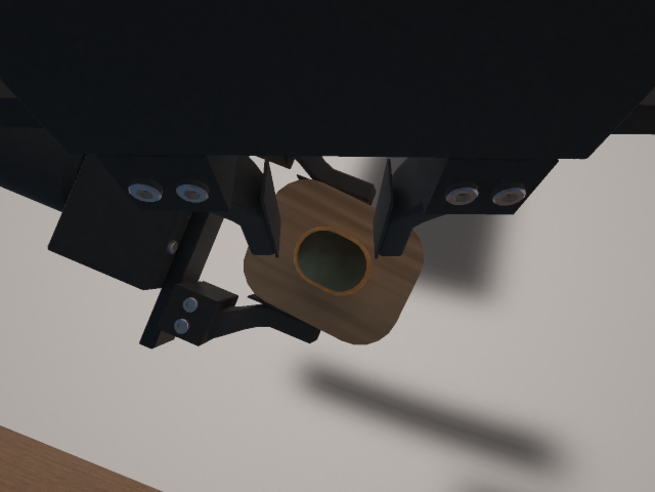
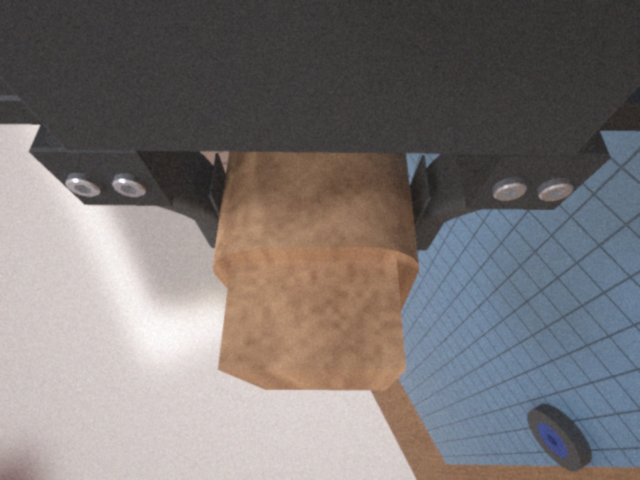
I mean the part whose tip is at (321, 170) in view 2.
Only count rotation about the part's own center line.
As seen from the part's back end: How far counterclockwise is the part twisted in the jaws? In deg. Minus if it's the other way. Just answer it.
4
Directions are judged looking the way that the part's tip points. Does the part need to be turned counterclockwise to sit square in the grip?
No
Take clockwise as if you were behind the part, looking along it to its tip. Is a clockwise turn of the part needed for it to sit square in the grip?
Yes
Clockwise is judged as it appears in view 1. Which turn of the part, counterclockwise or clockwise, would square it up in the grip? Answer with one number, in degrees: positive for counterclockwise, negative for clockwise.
4
